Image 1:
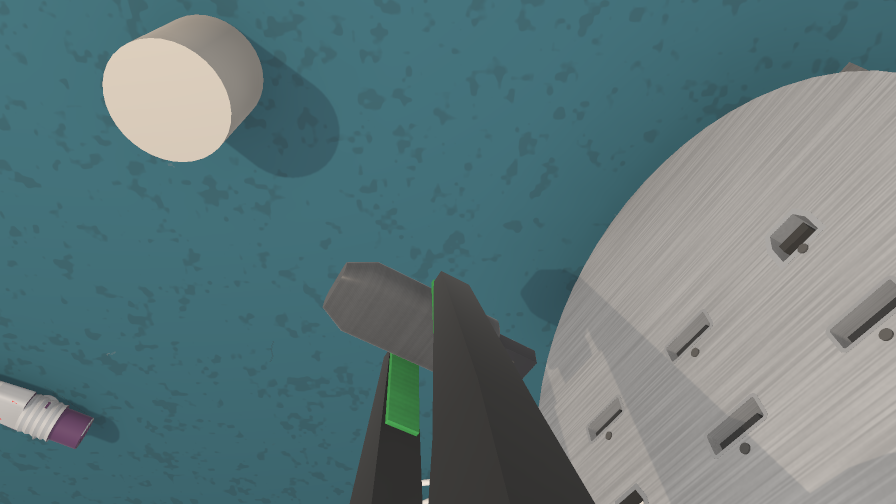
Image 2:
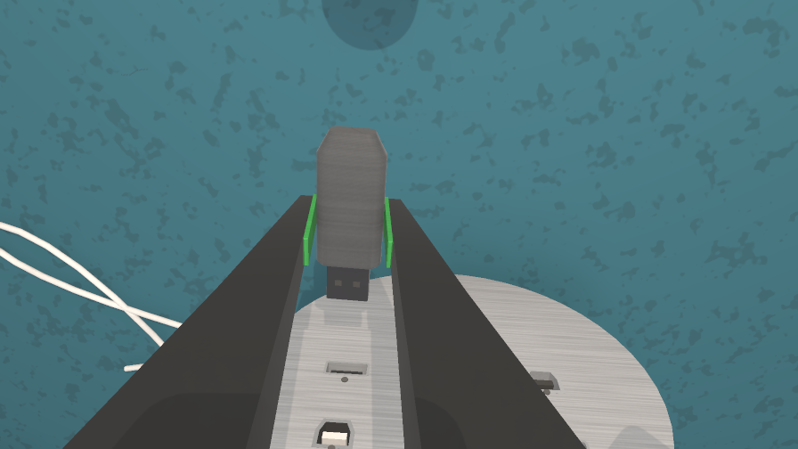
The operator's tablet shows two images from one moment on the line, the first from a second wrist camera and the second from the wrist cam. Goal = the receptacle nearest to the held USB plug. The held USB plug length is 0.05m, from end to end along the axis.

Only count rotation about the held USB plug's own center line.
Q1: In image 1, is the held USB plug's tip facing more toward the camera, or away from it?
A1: Away

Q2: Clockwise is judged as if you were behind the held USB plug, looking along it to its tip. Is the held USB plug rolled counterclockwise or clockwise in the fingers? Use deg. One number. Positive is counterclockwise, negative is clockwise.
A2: -6

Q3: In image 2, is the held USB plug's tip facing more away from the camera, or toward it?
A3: Away
